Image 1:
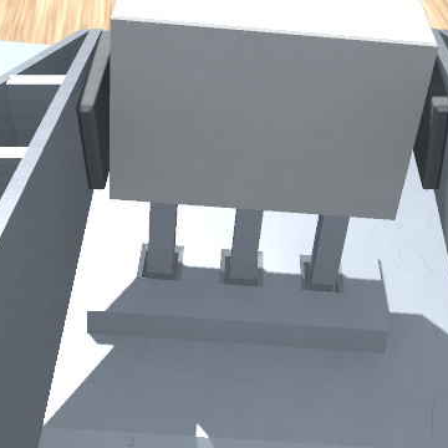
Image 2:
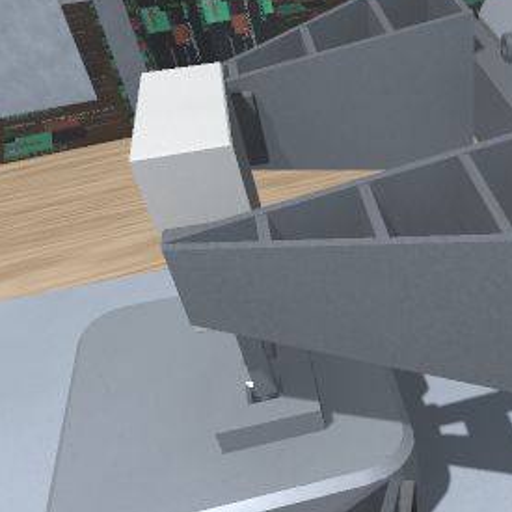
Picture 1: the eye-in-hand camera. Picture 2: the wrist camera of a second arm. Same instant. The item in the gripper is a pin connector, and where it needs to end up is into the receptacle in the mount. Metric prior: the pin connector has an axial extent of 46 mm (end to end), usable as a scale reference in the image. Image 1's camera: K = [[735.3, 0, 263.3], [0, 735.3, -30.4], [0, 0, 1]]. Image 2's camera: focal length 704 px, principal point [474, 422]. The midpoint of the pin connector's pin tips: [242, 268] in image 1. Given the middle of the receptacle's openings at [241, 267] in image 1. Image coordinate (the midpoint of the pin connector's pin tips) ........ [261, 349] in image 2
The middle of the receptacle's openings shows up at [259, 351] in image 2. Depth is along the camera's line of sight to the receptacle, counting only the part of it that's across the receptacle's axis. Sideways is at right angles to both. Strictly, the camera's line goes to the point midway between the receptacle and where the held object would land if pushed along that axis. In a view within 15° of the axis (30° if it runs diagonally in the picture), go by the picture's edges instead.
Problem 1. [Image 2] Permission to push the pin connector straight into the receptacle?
Yes. It's lined up and straight, so push it straight in.
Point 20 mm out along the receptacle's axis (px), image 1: [255, 164]
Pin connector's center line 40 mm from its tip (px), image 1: [270, 42]
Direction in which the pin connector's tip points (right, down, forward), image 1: [-0.10, 0.88, 0.46]
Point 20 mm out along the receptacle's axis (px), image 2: [229, 259]
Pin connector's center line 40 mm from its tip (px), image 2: [193, 142]
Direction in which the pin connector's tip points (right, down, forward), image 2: [0.05, 0.72, 0.69]
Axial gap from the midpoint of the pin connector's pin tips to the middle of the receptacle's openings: 0.0002 m
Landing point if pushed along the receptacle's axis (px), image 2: [261, 350]
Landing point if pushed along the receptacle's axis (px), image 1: [242, 269]
